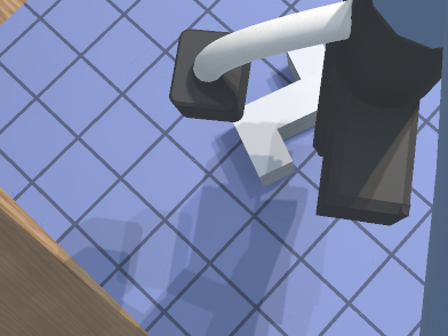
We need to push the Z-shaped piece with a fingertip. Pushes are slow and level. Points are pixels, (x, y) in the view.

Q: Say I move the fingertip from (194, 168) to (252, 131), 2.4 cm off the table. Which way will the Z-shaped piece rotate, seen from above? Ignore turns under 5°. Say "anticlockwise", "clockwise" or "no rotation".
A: no rotation
